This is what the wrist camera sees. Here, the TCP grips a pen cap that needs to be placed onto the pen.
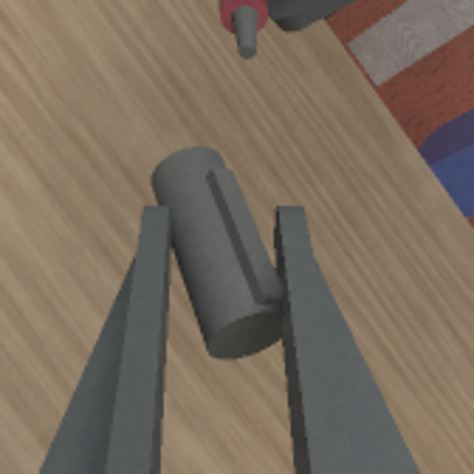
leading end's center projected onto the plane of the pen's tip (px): (186, 98)
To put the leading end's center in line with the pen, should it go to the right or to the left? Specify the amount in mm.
right, 12.3 mm
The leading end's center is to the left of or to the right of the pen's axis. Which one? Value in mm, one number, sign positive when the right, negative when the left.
-12.3
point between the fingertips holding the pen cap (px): (222, 220)
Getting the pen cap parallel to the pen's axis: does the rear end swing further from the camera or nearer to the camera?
nearer
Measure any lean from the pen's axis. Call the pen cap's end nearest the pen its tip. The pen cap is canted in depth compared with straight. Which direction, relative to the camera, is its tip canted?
Toward the camera
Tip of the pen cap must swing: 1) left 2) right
2
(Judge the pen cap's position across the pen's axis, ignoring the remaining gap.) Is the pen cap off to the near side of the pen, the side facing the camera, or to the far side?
far
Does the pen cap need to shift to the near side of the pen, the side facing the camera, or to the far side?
near
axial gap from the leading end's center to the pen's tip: 19.2 mm
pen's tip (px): (247, 52)
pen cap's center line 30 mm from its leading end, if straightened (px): (188, 317)
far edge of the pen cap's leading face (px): (189, 194)
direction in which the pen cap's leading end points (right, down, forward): [-0.30, -0.72, 0.62]
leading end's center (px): (187, 172)
